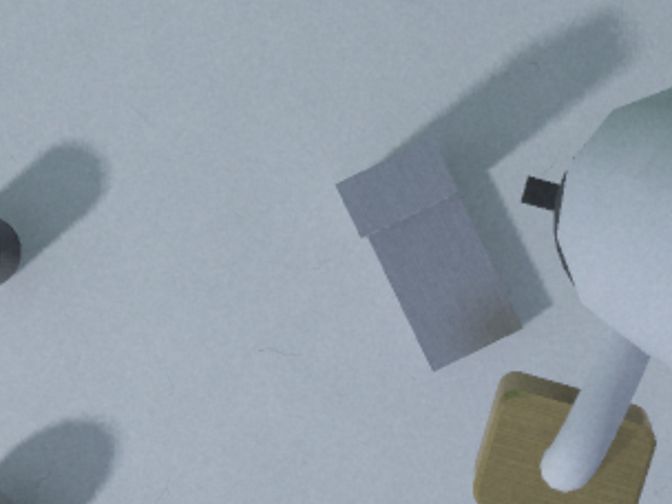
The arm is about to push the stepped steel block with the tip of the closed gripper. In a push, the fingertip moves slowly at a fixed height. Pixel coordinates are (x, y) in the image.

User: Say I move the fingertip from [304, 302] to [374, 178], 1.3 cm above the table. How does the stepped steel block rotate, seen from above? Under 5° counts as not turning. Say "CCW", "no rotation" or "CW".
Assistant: CW
